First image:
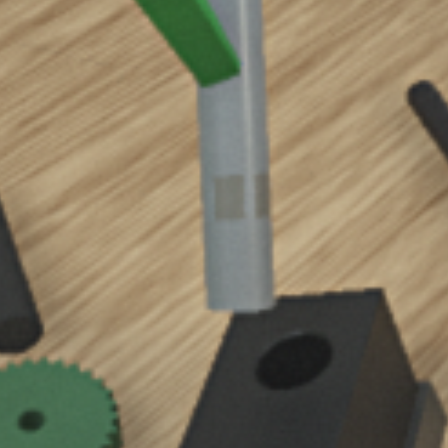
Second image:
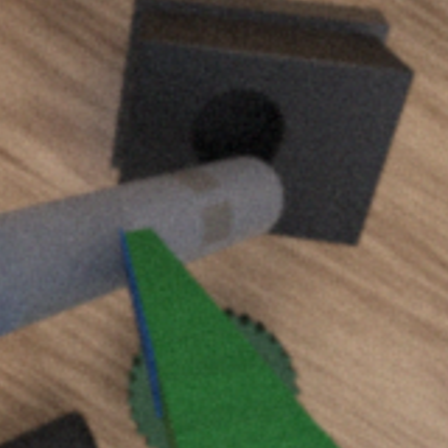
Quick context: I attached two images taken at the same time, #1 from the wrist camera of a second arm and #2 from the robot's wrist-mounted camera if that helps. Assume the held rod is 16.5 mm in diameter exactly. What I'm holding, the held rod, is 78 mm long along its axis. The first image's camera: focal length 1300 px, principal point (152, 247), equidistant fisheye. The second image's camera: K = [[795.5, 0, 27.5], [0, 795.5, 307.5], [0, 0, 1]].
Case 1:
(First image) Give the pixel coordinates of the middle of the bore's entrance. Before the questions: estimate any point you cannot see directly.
(293, 359)
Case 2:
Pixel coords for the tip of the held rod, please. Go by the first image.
(240, 306)
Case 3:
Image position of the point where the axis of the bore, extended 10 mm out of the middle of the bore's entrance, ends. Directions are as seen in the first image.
(280, 329)
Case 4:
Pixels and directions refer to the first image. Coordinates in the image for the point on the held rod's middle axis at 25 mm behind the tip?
(236, 200)
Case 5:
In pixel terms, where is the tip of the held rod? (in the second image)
(244, 197)
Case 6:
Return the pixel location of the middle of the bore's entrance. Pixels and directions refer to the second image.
(237, 136)
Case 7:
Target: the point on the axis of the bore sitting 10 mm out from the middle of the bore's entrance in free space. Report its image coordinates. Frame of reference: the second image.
(240, 151)
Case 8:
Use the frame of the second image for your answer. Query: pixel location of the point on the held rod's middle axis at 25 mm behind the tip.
(181, 217)
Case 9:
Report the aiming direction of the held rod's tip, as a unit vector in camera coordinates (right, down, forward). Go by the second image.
[0.65, -0.24, 0.72]
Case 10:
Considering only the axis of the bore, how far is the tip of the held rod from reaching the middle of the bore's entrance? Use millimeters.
19.6 mm
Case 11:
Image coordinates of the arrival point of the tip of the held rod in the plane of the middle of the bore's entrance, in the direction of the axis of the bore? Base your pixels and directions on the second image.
(237, 164)
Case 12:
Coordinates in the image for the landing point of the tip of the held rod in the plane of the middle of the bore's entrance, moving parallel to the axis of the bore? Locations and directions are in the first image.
(267, 364)
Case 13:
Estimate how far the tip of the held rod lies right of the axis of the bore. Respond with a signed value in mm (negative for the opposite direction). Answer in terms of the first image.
-6.3
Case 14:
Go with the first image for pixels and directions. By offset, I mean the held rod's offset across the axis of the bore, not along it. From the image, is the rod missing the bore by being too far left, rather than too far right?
Yes
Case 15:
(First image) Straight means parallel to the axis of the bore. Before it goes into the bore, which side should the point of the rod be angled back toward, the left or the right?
It should be angled back toward the right.
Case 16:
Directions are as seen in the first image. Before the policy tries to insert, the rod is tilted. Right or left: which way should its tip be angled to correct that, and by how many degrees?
Right, 22 degrees
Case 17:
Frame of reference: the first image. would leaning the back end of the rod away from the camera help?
no
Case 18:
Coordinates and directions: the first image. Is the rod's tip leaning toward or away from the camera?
It's leaning toward the camera.
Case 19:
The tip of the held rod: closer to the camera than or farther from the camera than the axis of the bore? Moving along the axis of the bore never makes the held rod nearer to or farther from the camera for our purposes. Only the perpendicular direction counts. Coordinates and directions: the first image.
farther
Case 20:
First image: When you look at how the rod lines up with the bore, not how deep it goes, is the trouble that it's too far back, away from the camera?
Yes
